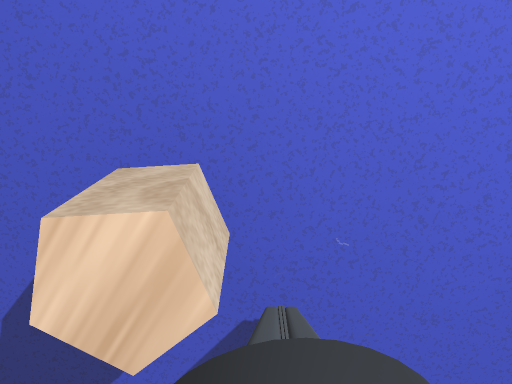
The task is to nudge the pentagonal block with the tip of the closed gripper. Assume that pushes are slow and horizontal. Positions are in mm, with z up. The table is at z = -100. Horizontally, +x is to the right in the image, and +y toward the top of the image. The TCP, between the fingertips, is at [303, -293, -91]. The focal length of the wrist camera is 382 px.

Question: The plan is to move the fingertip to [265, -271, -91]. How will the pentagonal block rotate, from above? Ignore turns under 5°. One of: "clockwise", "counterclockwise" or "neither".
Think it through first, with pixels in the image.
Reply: The push goes from [280, 327] to [158, 265].
In the image, it goes mostly left.
The center of mass is at [146, 247]. Projected to the push's height, it's at [158, 229].
The push's line passes below the center of mass.
Pushing left, below the center of mass, turns it clockwise.
Answer: clockwise

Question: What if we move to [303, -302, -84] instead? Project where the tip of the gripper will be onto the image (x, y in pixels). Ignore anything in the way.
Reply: [281, 366]

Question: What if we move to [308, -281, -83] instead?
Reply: [300, 309]

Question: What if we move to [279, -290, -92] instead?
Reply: [207, 318]

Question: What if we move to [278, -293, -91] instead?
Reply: [202, 327]
